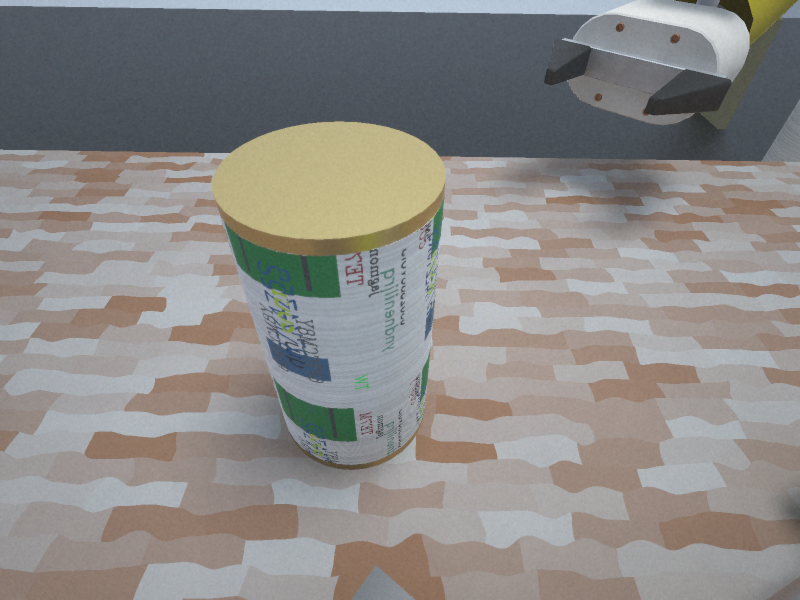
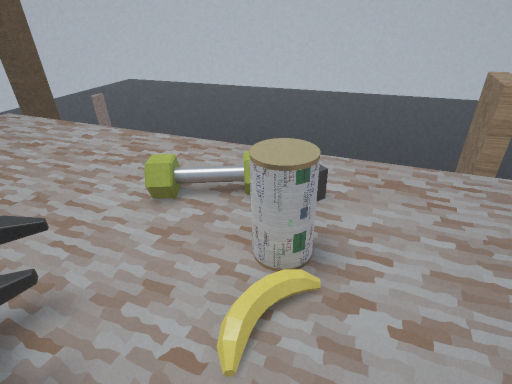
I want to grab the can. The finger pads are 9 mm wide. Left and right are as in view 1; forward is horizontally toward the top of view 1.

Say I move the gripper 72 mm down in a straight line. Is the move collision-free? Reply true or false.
false
